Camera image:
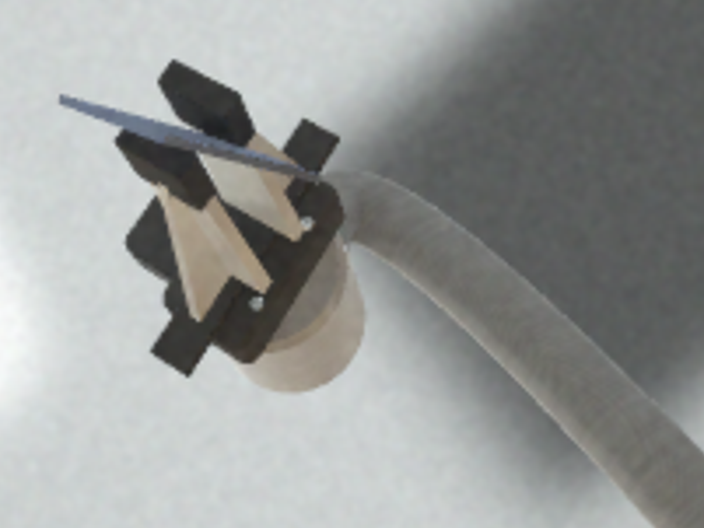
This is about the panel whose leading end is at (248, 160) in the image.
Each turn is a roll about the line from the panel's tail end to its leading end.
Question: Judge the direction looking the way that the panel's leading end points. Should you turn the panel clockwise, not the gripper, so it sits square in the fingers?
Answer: No

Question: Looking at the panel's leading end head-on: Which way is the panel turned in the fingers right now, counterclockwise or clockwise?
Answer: Counterclockwise
